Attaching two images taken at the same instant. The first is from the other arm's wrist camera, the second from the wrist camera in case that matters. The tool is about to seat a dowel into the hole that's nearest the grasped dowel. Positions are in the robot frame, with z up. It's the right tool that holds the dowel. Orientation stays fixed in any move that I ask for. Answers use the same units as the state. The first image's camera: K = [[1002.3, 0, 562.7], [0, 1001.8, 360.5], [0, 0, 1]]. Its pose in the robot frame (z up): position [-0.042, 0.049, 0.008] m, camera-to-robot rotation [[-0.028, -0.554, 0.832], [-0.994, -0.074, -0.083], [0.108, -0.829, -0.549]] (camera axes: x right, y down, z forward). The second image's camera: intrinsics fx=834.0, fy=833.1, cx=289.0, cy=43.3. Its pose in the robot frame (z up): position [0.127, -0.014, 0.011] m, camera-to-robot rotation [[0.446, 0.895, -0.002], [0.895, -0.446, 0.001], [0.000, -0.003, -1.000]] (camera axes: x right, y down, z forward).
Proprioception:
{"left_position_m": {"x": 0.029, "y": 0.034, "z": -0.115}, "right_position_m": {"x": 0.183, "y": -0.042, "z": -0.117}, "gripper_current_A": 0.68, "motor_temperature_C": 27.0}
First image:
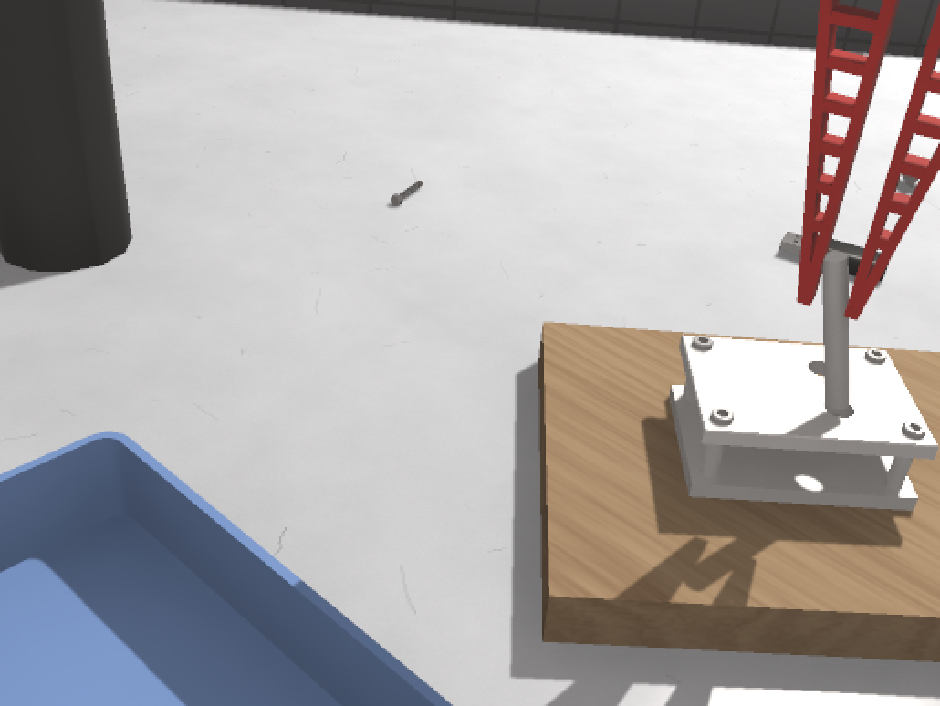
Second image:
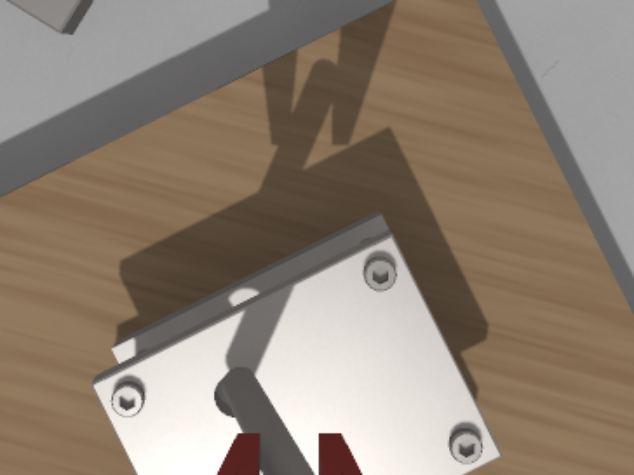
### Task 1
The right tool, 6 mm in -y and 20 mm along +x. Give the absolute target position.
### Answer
{"x": 0.203, "y": -0.048, "z": -0.117}

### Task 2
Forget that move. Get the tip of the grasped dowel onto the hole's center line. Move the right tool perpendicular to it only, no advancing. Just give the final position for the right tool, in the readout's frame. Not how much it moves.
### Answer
{"x": 0.186, "y": -0.044, "z": -0.117}
